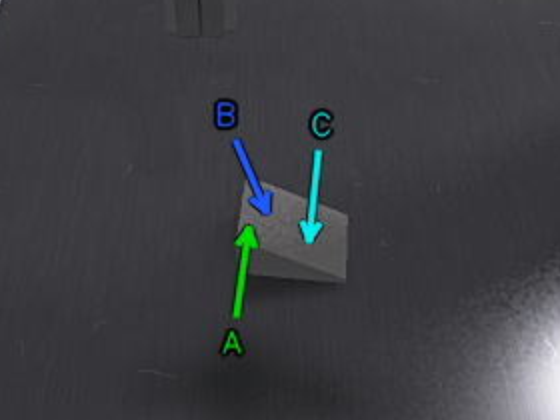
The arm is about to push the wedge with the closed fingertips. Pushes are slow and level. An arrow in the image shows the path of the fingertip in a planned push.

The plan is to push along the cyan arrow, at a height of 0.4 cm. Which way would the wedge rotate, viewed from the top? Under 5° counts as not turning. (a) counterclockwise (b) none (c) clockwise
c
